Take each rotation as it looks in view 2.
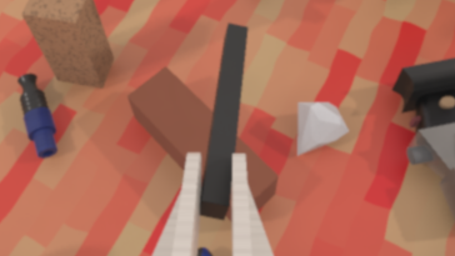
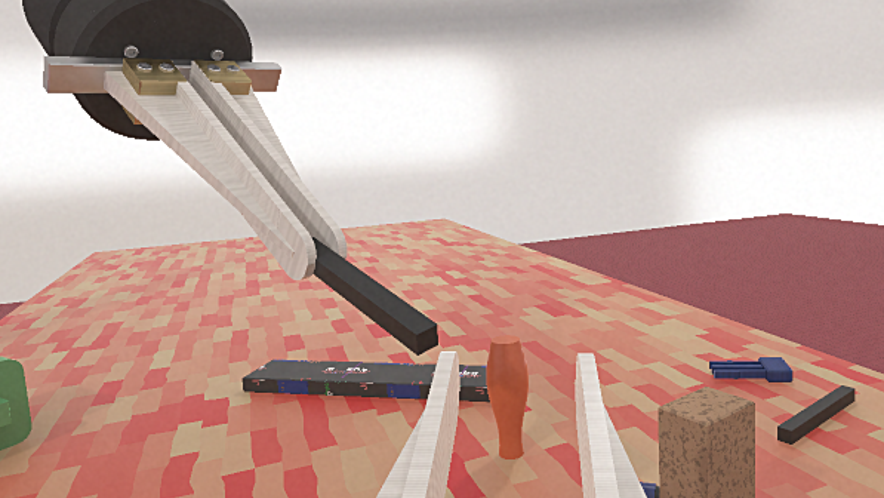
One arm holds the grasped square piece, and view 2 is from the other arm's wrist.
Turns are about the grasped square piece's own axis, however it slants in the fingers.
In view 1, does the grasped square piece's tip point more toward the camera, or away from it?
Away
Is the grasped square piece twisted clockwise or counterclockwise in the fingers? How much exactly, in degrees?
11° counterclockwise
